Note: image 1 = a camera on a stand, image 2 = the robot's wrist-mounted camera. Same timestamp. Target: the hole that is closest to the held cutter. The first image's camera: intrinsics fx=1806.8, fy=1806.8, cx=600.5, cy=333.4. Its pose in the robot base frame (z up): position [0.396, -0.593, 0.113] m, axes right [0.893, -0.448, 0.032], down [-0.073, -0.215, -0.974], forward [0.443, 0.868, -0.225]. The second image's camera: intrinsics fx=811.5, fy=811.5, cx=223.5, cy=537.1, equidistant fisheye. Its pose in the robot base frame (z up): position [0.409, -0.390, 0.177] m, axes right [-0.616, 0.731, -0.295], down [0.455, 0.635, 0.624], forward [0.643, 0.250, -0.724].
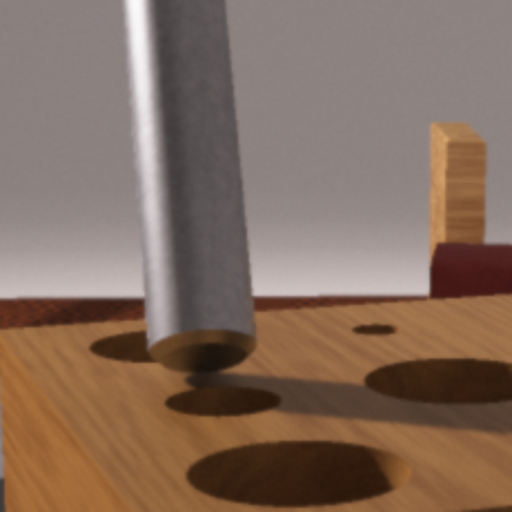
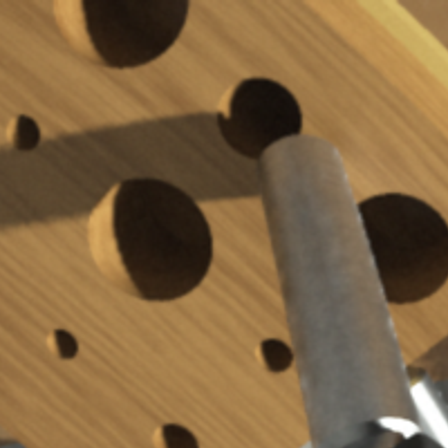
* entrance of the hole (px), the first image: (223, 401)
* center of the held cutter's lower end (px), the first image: (204, 358)
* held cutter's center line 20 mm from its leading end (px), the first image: (191, 203)
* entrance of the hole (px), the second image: (259, 119)
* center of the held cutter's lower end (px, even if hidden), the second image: (297, 162)
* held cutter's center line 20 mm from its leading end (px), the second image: (323, 258)
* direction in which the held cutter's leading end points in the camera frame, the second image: [-0.11, -0.91, 0.41]
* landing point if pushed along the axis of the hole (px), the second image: (301, 158)
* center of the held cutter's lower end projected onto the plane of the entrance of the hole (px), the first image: (204, 383)

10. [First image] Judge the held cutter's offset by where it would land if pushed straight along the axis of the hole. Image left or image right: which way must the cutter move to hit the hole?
Image right

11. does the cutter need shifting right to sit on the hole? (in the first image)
yes

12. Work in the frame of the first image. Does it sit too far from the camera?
Yes.

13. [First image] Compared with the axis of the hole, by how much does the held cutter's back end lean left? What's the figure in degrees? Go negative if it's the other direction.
3.6

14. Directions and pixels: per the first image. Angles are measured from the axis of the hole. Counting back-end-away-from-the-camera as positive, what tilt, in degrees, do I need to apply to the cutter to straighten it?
-34.0 degrees

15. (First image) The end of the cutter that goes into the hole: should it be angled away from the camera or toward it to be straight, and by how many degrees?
Away from the camera, 34.0°

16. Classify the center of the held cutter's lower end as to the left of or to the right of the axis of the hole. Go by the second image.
right
